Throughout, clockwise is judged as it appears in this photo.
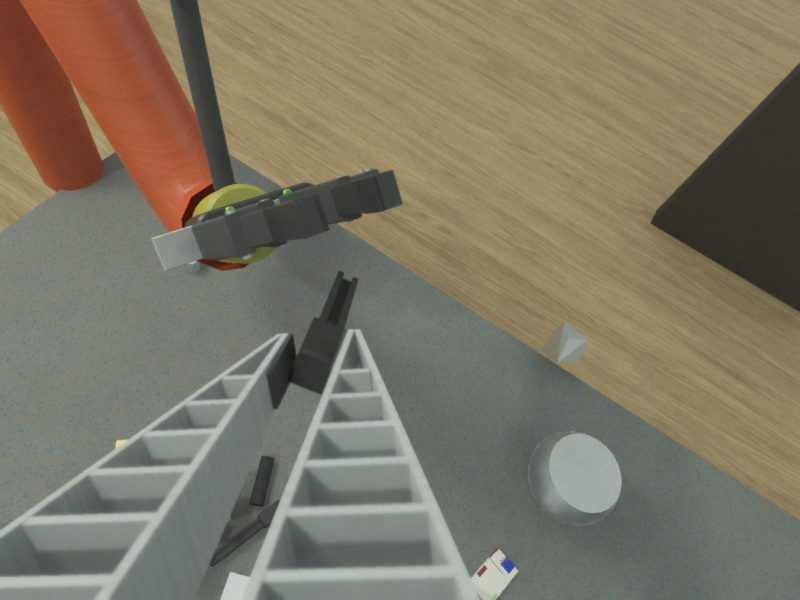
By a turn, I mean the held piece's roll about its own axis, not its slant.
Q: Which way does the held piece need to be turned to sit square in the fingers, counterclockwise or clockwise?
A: Counterclockwise
